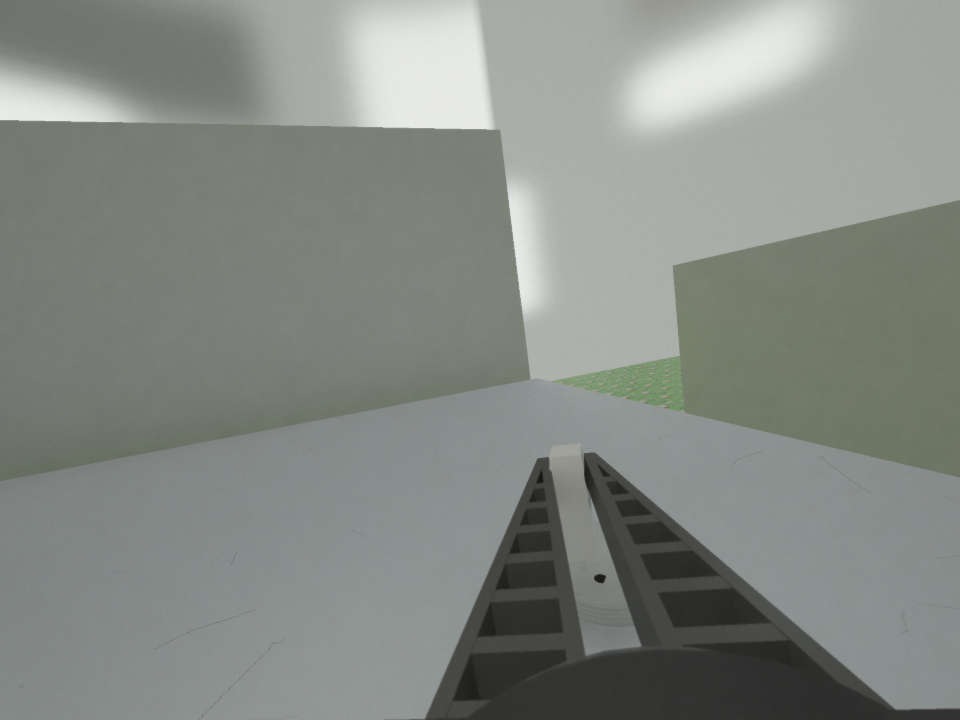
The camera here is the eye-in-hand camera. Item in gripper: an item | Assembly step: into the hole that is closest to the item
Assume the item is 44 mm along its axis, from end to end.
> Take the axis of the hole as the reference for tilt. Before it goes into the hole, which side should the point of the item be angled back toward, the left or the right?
It should be angled back toward the left.
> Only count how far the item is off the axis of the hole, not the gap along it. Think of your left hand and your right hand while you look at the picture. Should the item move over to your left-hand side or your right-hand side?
It should move over to the right-hand side.
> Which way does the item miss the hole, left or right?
left
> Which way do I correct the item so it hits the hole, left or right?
right
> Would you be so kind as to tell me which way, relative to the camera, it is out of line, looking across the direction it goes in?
Toward the camera
